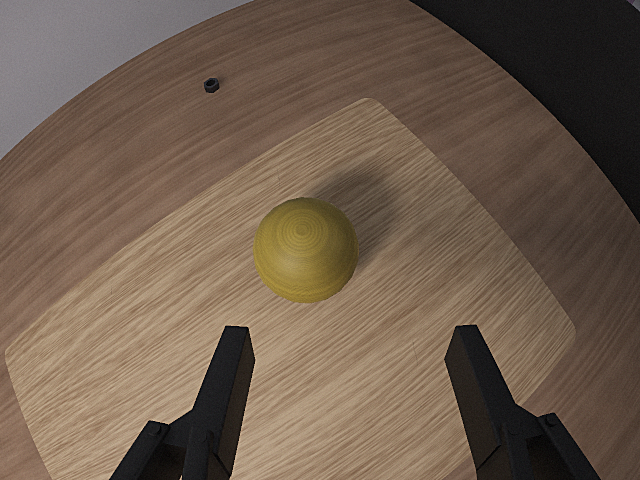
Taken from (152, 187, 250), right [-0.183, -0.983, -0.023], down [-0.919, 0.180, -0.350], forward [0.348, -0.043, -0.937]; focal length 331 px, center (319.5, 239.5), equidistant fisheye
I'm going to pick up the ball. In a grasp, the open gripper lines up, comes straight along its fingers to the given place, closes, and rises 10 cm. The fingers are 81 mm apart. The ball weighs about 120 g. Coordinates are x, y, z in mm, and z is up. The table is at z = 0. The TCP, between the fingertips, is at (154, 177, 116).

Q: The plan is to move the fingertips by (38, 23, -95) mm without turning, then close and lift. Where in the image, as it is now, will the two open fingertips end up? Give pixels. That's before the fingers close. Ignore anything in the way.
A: (243, 303) and (357, 305)

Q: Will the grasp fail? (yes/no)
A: yes
